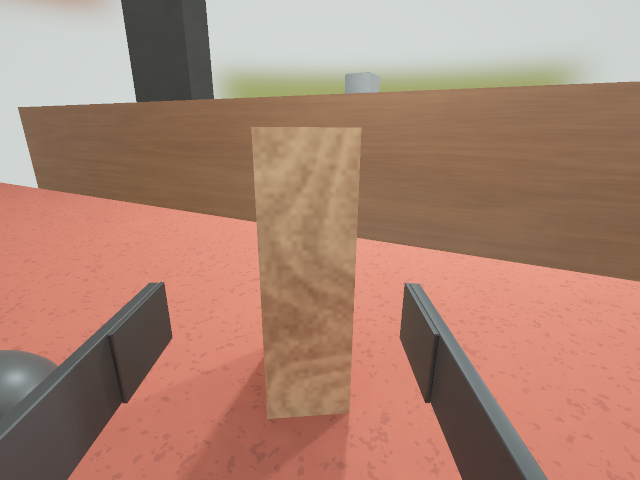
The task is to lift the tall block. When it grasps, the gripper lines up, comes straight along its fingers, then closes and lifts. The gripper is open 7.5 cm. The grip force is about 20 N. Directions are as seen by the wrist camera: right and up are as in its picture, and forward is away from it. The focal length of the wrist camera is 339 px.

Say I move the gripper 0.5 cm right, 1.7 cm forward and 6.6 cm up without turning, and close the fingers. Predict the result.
It's held firmly, and lifts cleanly.
